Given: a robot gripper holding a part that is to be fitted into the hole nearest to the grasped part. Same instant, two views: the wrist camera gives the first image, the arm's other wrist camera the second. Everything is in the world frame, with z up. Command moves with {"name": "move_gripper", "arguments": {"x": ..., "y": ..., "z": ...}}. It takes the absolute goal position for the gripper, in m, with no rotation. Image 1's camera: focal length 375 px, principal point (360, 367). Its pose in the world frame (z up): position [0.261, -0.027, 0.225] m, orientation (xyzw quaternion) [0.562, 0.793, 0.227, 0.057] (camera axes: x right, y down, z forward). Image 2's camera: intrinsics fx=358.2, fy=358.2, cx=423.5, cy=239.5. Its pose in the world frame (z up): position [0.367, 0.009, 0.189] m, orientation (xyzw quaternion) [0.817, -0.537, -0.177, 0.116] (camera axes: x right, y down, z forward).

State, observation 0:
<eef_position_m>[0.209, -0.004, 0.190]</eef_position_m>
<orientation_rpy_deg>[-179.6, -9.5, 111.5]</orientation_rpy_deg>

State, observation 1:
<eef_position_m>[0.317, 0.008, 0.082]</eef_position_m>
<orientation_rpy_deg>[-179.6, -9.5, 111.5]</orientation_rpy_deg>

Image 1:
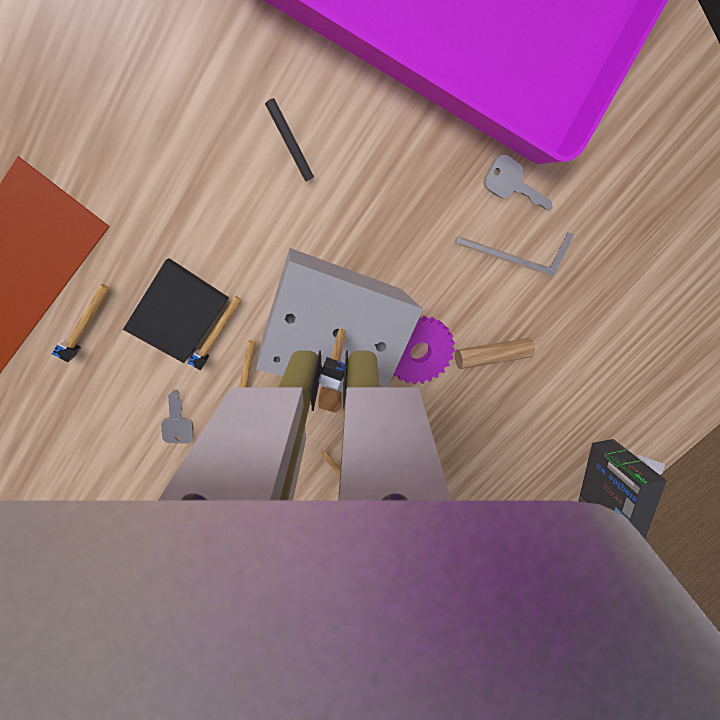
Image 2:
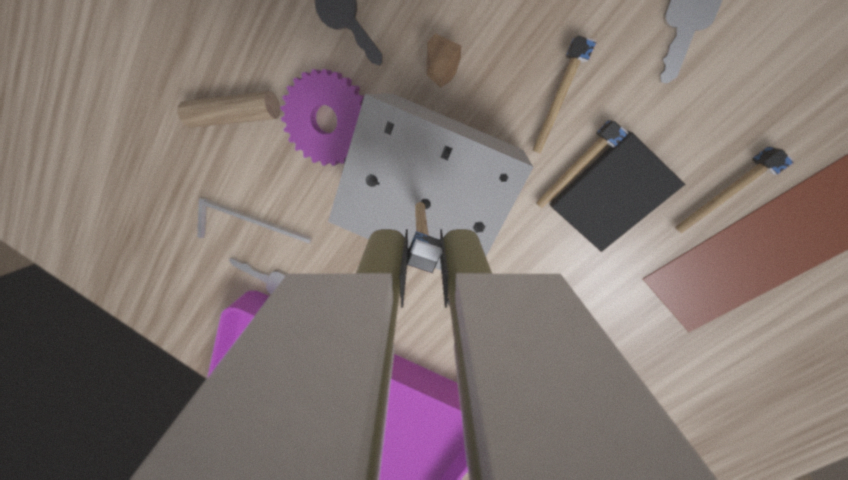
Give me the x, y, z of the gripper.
[0.317, 0.008, 0.082]
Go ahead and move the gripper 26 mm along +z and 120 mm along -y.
{"name": "move_gripper", "arguments": {"x": 0.317, "y": -0.112, "z": 0.108}}
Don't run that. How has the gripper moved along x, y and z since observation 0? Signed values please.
[0.108, 0.012, -0.108]
